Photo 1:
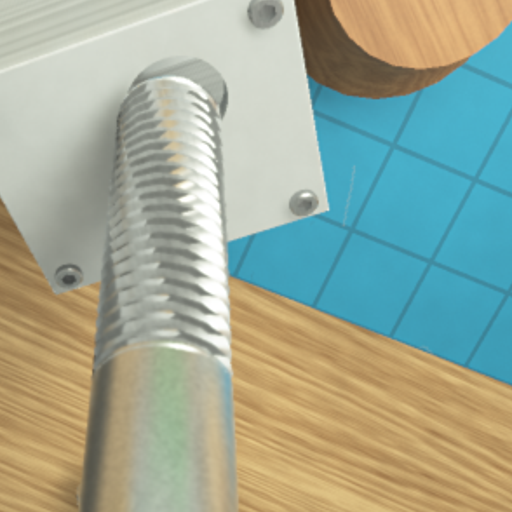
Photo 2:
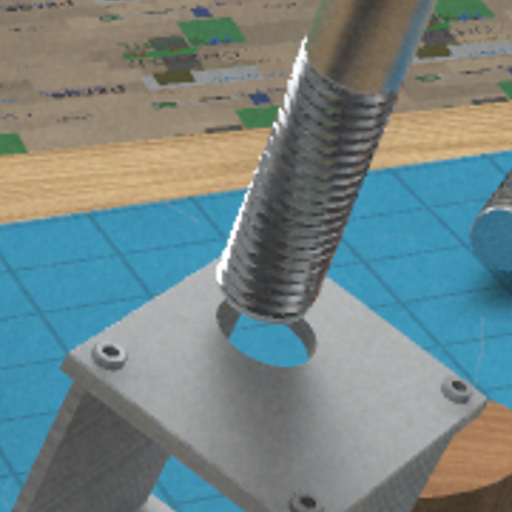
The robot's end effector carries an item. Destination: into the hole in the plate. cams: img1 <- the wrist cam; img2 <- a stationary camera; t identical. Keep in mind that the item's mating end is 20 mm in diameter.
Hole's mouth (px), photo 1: [176, 104]
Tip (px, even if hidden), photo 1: [169, 120]
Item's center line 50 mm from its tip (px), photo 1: [163, 314]
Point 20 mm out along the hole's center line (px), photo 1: [192, 162]
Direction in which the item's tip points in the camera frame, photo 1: [0.03, -0.75, 0.66]
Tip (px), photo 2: [265, 288]
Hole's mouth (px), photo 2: [267, 329]
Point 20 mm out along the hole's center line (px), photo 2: [304, 256]
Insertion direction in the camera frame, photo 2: [-0.47, 0.71, 0.52]
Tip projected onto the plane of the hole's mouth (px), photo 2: [247, 323]
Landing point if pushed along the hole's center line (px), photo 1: [162, 93]

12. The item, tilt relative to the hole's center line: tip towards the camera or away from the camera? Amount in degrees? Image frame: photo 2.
Away, 8°

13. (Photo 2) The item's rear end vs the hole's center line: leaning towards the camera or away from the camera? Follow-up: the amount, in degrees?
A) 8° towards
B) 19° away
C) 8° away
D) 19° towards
A

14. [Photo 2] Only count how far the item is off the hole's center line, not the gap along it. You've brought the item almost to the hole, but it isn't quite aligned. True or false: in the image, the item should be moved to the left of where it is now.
False

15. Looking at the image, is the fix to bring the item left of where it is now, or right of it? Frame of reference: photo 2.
The fix is to bring it right.

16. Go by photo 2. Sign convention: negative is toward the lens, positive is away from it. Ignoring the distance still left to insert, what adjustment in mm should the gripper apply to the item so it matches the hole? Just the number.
0.9

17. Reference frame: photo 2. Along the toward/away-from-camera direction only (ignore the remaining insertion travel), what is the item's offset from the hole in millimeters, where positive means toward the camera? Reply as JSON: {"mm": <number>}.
{"mm": 0.9}

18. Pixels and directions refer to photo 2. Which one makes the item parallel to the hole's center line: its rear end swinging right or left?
Right

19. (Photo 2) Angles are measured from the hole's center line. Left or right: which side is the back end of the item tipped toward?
Left
